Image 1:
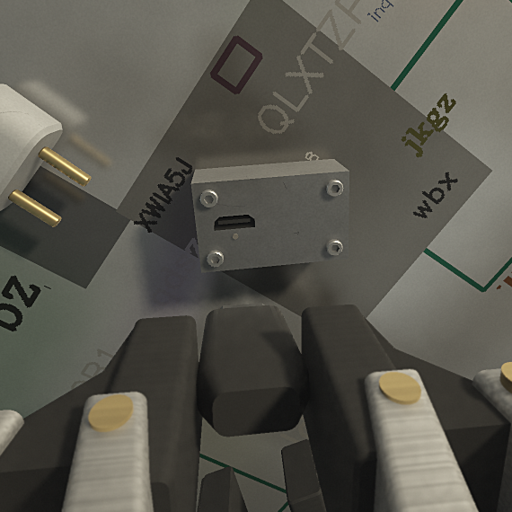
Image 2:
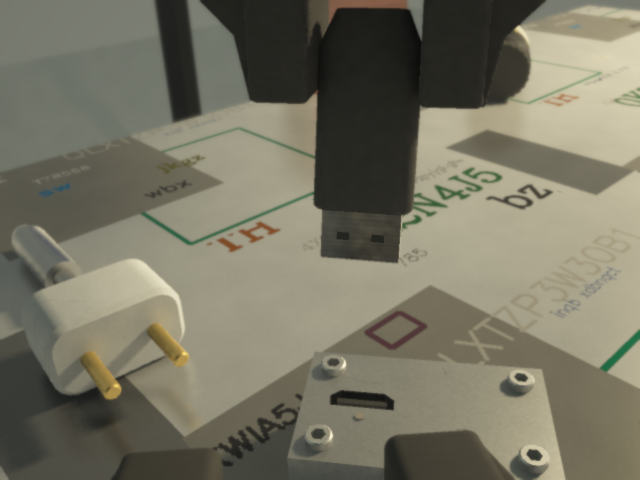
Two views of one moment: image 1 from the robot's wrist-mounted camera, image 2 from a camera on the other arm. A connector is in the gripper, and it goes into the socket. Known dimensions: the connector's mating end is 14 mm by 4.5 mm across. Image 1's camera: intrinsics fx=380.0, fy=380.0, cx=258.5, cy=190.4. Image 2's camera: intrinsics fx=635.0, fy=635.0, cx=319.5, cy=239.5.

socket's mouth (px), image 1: (234, 222)
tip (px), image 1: (242, 312)
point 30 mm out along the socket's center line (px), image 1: (237, 263)
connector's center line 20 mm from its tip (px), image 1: (247, 345)
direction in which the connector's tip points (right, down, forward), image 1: [-0.09, 0.00, 1.00]
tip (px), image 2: (360, 257)
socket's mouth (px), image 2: (361, 399)
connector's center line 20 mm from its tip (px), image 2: (366, 146)
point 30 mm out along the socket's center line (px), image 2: (362, 288)
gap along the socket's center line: 41.8 mm
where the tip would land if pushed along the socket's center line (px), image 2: (360, 425)
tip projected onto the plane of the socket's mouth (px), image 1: (237, 242)
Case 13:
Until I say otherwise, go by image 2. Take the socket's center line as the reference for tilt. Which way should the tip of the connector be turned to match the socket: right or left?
Right
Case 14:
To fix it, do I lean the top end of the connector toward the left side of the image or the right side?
Left side
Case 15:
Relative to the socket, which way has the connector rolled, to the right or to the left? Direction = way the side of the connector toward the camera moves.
left
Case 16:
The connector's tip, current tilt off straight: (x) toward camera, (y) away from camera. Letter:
x
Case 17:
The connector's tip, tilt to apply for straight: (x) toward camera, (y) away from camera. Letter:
y
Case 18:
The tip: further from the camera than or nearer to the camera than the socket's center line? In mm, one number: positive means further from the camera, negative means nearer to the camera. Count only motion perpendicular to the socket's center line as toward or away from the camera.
-7.7
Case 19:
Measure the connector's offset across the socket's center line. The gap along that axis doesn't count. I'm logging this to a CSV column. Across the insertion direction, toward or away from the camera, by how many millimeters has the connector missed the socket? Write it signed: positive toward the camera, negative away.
7.7
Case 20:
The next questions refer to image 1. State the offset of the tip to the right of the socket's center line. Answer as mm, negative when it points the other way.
0.5
